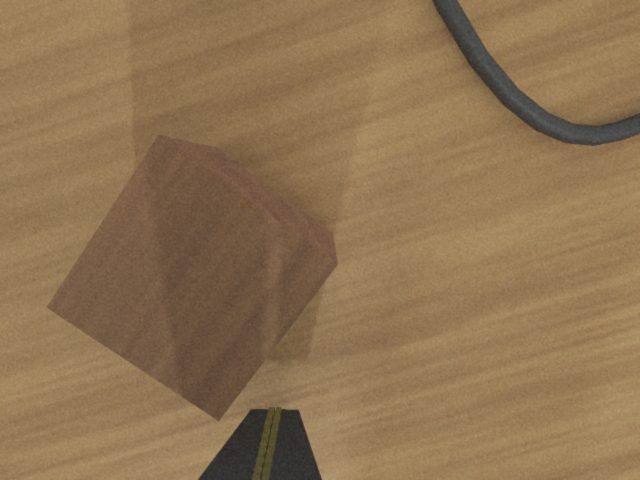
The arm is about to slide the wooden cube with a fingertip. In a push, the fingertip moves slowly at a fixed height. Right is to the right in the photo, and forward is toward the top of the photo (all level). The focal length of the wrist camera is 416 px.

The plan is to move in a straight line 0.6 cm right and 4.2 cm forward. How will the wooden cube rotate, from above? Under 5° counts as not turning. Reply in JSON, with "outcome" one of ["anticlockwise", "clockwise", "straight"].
{"outcome": "anticlockwise"}
